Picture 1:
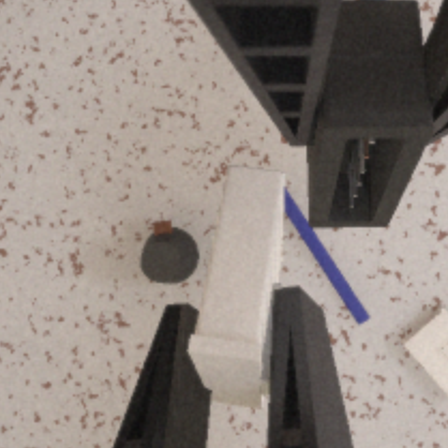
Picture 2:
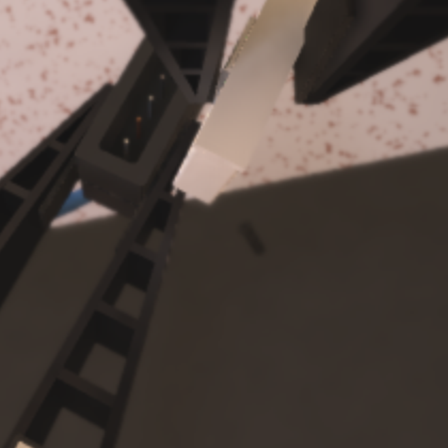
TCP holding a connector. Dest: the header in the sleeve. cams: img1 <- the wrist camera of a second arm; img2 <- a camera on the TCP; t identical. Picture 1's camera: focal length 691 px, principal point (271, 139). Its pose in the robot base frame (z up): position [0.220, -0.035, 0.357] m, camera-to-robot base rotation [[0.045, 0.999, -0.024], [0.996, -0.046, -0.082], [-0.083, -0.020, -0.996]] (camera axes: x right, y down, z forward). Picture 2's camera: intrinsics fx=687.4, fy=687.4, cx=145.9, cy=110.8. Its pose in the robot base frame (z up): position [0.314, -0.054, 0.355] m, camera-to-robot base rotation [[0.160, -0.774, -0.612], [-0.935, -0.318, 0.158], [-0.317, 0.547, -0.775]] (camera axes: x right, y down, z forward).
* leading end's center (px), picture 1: (258, 219)
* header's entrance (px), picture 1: (361, 186)
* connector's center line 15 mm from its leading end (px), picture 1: (244, 305)
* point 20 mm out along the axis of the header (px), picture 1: (368, 297)
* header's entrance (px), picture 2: (157, 83)
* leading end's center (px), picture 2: (230, 113)
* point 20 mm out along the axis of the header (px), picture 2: (159, 31)
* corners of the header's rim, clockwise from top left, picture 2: (176, 12), (211, 26), (135, 165), (96, 147)
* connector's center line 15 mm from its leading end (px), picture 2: (249, 84)
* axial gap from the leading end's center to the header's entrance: 7.5 mm
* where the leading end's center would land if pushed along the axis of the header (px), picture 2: (226, 130)
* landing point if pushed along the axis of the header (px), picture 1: (258, 178)

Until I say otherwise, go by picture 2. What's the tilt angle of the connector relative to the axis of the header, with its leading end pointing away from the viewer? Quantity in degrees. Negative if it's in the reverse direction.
6

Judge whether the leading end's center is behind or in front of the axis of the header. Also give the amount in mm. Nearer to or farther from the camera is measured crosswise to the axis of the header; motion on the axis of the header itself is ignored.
9.0 mm in front

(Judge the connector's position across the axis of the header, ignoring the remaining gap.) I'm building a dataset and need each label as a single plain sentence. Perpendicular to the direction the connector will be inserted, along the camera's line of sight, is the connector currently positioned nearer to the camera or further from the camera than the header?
It is positioned nearer to the camera.

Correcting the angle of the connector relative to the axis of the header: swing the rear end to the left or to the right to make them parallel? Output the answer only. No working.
left

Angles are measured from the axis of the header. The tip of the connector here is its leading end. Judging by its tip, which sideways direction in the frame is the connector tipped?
Left

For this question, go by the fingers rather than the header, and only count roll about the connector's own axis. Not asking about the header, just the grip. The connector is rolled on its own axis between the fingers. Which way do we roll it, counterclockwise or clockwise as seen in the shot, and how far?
Counterclockwise, 25°

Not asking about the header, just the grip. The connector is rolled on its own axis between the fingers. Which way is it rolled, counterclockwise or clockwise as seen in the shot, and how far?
Clockwise, 25°

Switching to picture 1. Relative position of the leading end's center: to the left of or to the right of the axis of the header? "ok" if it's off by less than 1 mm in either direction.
left

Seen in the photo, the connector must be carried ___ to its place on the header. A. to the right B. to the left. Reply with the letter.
A
